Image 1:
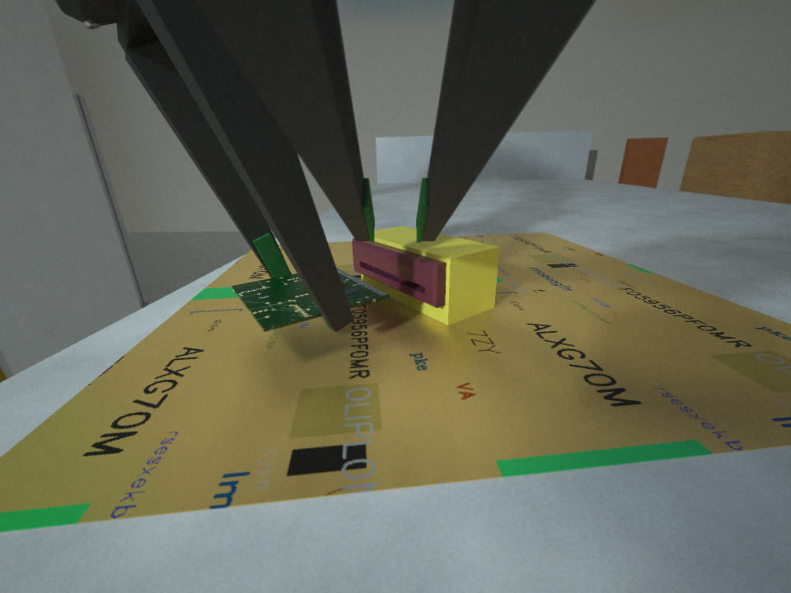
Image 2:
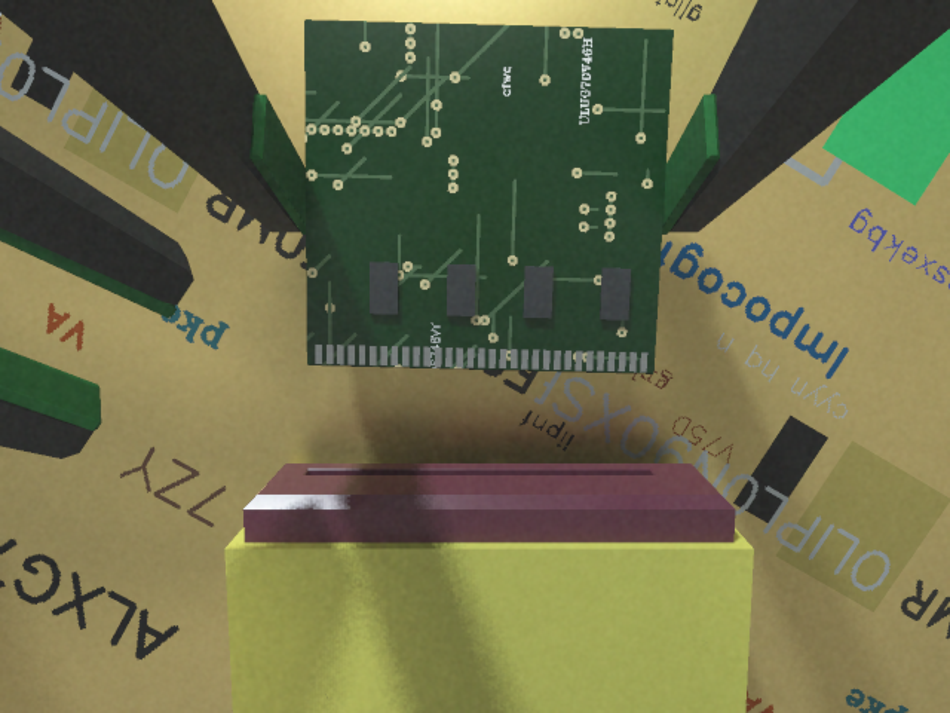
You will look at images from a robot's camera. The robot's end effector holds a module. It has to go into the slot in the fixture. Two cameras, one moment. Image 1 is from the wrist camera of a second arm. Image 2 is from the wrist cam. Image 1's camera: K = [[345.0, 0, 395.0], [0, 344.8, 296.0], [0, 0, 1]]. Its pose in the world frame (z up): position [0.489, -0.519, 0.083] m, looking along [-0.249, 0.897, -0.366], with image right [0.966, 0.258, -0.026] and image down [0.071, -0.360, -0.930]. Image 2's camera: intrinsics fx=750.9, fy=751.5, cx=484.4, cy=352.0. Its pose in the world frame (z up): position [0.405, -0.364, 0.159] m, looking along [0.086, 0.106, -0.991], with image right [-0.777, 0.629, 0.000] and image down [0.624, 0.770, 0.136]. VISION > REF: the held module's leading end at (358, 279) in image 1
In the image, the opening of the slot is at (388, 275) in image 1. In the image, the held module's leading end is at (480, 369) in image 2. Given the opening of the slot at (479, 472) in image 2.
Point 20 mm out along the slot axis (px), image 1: (359, 283)
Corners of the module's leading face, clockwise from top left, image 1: (334, 266), (388, 294), (388, 297), (334, 268)
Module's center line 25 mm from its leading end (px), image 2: (484, 233)
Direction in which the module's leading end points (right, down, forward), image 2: [-0.03, 0.99, 0.14]
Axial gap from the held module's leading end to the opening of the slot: 20.3 mm
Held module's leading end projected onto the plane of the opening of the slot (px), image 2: (480, 474)
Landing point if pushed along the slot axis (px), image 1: (388, 272)
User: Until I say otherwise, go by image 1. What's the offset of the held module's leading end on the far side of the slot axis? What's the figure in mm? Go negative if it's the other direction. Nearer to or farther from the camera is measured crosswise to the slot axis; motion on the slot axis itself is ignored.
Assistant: -0.4
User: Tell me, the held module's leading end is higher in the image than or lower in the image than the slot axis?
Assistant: Higher
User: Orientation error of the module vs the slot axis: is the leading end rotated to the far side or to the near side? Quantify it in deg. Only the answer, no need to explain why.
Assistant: 1 deg to the near side
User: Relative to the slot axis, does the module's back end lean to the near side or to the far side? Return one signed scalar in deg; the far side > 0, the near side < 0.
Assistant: +1
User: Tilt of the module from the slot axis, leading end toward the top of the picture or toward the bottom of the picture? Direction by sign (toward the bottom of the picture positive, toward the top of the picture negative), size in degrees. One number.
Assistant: +1
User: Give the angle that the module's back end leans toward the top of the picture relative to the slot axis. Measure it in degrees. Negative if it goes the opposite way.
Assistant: +1
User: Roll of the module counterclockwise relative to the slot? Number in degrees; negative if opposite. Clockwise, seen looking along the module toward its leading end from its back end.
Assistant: 0
